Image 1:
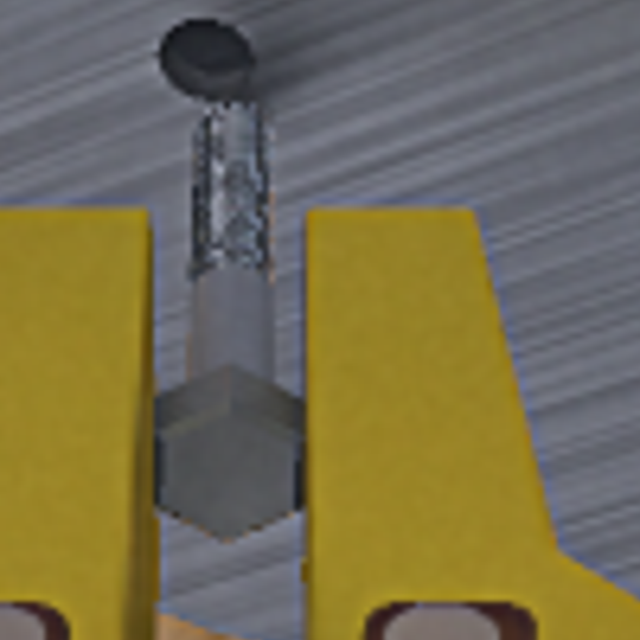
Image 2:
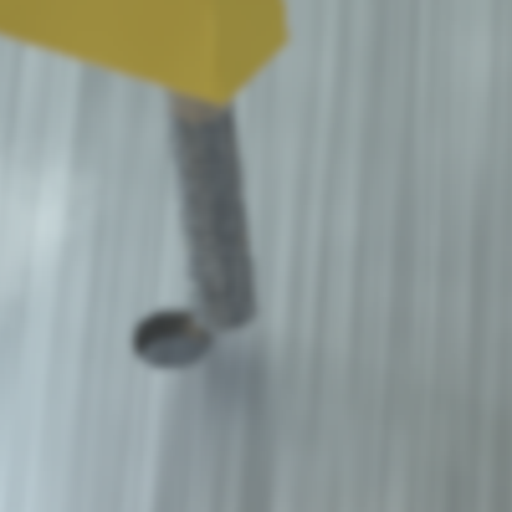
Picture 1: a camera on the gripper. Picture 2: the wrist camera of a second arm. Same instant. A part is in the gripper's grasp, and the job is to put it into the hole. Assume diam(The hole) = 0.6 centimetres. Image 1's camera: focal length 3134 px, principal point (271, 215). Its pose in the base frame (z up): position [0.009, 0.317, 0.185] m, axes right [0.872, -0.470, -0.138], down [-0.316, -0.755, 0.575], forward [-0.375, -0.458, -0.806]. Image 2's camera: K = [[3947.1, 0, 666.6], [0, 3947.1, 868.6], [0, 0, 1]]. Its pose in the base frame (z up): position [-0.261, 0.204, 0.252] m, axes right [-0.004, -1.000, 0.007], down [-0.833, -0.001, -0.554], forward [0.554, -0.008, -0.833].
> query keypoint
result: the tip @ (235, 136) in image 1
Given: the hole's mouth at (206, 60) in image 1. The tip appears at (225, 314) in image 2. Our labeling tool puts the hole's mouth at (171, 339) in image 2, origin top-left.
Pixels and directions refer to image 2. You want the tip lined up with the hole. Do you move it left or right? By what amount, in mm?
Left, 4.2 mm
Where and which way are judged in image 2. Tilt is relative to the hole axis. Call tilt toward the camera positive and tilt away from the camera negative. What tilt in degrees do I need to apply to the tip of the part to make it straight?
-10°
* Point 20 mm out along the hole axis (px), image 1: (151, 251)
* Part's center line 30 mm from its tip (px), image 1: (229, 407)
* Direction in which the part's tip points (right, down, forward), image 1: [0.00, -0.50, 0.87]
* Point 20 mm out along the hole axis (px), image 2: (144, 151)
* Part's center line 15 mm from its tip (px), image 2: (205, 150)
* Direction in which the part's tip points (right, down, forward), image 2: [0.01, 0.68, 0.73]
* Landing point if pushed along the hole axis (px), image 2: (228, 337)
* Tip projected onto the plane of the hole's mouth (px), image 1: (241, 113)
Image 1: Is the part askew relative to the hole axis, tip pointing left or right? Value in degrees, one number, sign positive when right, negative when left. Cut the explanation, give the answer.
-6
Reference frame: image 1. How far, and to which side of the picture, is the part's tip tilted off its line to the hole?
6° to the left
